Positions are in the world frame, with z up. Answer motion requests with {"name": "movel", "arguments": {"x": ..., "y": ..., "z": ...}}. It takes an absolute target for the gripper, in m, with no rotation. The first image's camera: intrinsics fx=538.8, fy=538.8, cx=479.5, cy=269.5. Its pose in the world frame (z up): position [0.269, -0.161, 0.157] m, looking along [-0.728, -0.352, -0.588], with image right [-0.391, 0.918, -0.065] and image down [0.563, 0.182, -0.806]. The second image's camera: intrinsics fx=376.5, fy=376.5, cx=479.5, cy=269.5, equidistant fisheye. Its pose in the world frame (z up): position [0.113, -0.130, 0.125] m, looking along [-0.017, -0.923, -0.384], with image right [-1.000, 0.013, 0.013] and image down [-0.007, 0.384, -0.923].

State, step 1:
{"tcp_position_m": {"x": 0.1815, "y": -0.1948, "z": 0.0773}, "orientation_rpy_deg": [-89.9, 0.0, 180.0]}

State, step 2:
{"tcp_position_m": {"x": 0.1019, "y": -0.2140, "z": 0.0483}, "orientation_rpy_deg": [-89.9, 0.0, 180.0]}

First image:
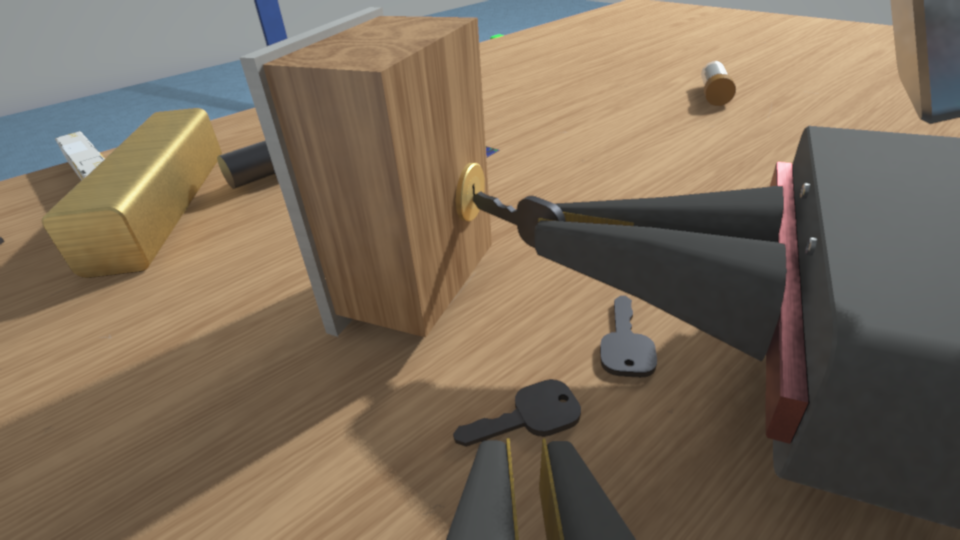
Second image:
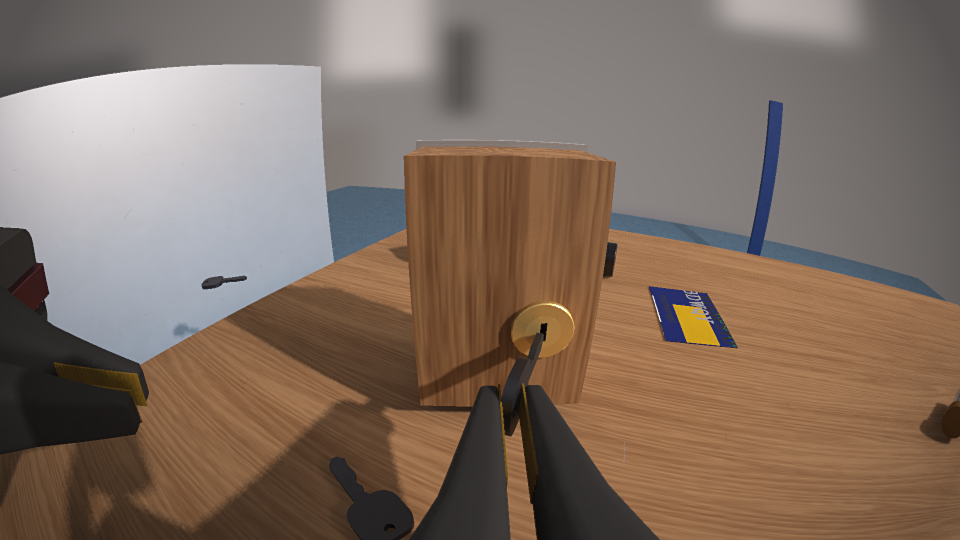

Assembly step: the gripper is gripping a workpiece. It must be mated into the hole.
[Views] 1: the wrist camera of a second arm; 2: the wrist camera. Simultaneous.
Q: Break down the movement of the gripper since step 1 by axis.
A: {"x": -0.0796, "y": -0.0192, "z": -0.0290}

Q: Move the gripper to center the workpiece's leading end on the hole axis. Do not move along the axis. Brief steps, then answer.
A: Now at {"x": 0.1019, "y": -0.2140, "z": 0.0483}
Move by {"x": -0.0010, "y": 0.0000, "z": 0.0017}
x: 0.1019 - 0.0010 = 0.1009
y: -0.2140 + 0.0000 = -0.2140
z: 0.0483 + 0.0017 = 0.0500
Answer: {"name": "movel", "arguments": {"x": 0.1009, "y": -0.2140, "z": 0.0500}}
